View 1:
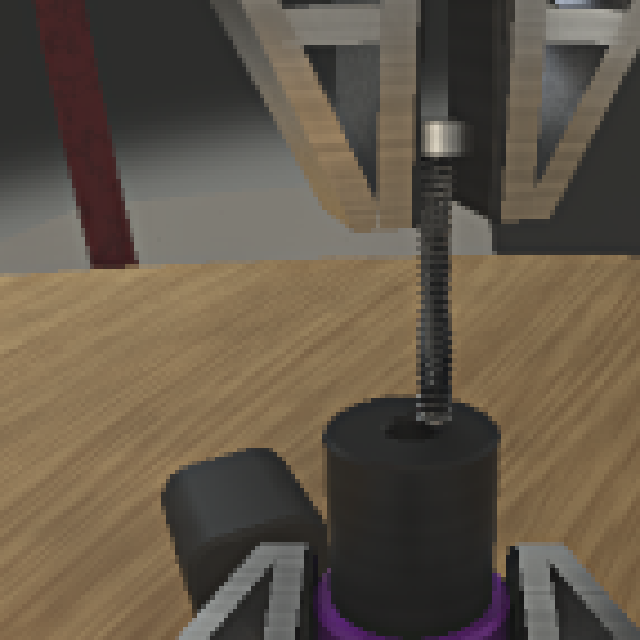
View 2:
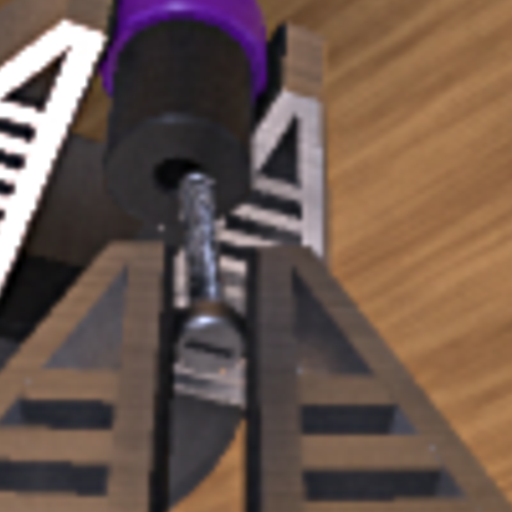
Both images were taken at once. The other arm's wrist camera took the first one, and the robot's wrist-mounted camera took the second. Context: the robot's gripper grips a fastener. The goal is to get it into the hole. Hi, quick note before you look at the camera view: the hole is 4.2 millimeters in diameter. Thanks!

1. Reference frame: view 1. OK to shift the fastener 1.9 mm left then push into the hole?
No. Tilt the fastener's tail end 11.6° towards the camera, pivoting on its tip. Then make that move, and push it straight in.
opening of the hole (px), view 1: (411, 427)
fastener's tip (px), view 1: (434, 419)
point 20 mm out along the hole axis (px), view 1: (411, 180)
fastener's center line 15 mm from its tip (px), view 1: (434, 231)
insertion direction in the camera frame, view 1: [0.00, 0.88, 0.48]
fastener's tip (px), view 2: (196, 186)
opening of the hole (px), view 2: (177, 177)
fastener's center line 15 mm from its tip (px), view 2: (204, 282)
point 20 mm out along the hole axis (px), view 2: (169, 343)
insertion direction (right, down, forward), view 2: [0.02, -0.69, 0.72]
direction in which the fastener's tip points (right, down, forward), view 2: [-0.05, -0.54, 0.84]
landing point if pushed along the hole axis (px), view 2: (197, 181)
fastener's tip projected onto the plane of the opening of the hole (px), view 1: (434, 427)

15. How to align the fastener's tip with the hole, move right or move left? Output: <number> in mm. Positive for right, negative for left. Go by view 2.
-1.8
